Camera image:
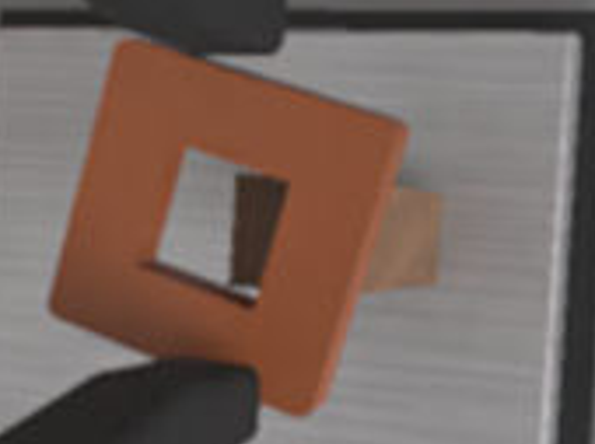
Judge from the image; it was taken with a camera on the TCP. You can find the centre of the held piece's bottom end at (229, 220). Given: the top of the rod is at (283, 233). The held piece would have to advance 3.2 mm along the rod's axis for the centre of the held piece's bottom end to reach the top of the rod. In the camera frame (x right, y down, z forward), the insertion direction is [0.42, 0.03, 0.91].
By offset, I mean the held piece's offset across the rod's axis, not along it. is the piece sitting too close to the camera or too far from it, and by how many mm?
too far from the camera, 4.7 mm

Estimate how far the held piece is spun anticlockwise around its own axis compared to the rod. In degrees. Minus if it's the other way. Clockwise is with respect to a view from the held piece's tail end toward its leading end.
-15

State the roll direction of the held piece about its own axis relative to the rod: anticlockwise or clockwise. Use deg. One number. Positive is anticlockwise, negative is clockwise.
-15

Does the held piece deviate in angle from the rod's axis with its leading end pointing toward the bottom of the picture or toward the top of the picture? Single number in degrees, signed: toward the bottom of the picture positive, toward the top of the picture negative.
-7

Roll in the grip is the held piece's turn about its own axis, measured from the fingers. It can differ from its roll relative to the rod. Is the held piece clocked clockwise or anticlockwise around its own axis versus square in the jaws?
clockwise
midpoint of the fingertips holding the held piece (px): (222, 208)
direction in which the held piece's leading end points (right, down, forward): [0.43, -0.08, 0.90]
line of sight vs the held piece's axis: 22°
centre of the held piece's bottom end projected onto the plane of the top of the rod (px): (240, 220)
